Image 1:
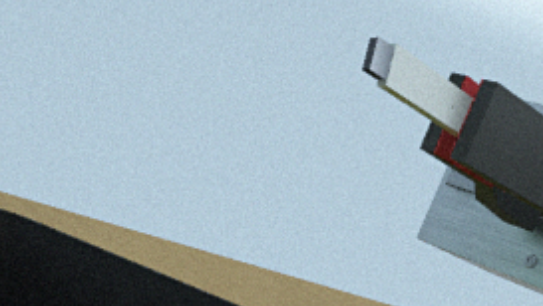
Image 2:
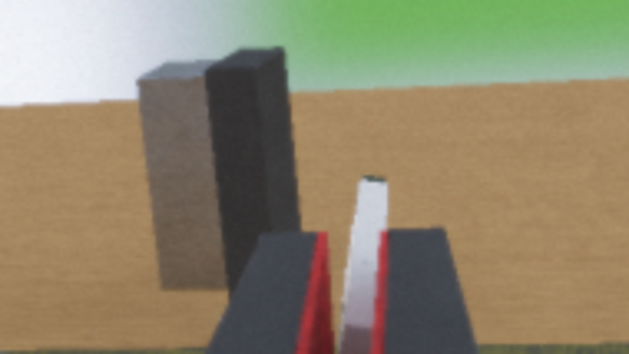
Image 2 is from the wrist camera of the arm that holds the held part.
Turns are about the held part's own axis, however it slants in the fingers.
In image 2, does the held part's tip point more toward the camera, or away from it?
Away

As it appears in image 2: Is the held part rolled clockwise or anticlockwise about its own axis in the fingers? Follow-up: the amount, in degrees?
Clockwise, 11°

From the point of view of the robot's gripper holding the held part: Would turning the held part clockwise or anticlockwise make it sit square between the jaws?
Anticlockwise
